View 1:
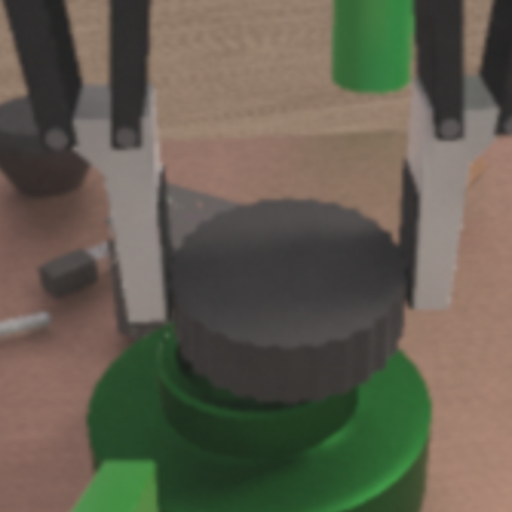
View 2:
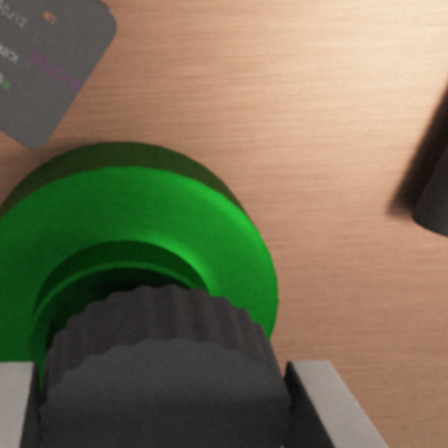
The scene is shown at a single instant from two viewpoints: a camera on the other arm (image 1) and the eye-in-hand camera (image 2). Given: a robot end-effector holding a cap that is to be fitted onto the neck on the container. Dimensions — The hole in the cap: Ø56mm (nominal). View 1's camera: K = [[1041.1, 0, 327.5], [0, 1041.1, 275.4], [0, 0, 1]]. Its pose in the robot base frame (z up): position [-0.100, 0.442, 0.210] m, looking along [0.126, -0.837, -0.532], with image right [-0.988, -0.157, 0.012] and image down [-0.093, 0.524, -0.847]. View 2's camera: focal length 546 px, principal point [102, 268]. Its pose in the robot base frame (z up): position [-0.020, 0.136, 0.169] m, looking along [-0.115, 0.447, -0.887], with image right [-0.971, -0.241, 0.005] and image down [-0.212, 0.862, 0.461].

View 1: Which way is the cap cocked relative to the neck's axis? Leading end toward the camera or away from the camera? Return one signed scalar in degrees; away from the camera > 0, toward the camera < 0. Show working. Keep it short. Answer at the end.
If it were straight, the cap would be seen about 55° from end-on
It's seen about 48° from end-on
Its back end leans 55 - 48 = 7° toward the camera, so its leading end points away from the camera
So: +7
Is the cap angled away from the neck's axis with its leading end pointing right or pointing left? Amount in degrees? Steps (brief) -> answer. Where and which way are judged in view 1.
Leading end at [289, 320]
10 mm back along its center line: [289, 291]
If it were straight, that would be at [289, 288]
The difference has a component of 0.4 px left
At about 3.89 px/mm, that's 0.4 / 3.89 = 0.1 mm
Its back end leans asin(0.1 / 10) = 1° that way, so its leading end points right
So: right, 1°
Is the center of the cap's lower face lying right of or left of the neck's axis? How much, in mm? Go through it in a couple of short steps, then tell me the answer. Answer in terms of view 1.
Leading end at [289, 320], neck at [259, 349]
Gap along the axis ≈ 10.0 mm
Pushed straight on, it lands at [290, 350]
Its miss has a component of 31.0 px right
Scale that way ≈ 3.74 px/mm
Offset = 31.0 / 3.74 = 8.3 mm
So: right, 8.3 mm
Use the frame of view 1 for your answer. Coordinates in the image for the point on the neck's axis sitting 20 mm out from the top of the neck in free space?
[257, 287]
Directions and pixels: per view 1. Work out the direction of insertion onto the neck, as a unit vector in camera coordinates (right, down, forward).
[-0.01, 0.85, 0.53]
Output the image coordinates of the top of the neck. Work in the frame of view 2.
[125, 350]
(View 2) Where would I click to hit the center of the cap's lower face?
[158, 376]
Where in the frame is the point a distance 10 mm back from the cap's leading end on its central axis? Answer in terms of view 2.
[161, 405]
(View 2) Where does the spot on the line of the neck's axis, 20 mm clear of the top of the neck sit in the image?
[128, 398]
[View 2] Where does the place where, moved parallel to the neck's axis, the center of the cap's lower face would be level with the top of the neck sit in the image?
[154, 353]
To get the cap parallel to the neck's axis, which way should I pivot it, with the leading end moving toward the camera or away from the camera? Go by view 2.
away
